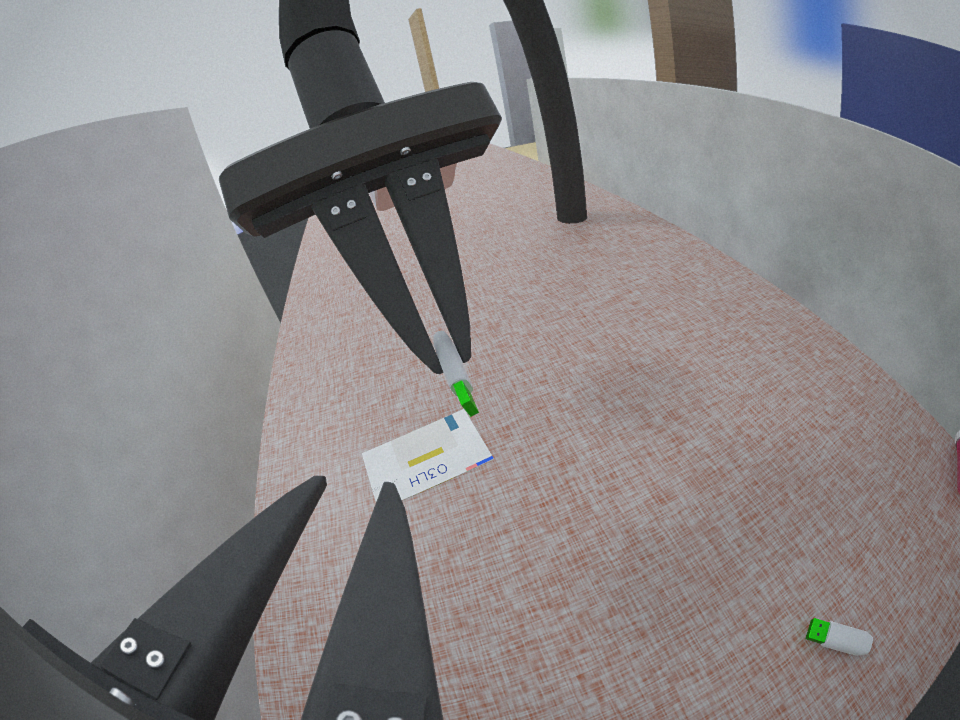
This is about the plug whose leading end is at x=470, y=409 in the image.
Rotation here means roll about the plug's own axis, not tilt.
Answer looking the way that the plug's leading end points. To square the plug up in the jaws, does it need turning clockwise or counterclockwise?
counterclockwise
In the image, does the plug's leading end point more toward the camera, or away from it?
toward
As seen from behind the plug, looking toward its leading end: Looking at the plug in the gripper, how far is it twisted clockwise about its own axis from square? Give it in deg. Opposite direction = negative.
13
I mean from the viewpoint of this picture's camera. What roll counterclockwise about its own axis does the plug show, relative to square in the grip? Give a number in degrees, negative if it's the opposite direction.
13
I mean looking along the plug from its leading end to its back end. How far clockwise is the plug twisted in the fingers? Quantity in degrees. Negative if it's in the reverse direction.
-13
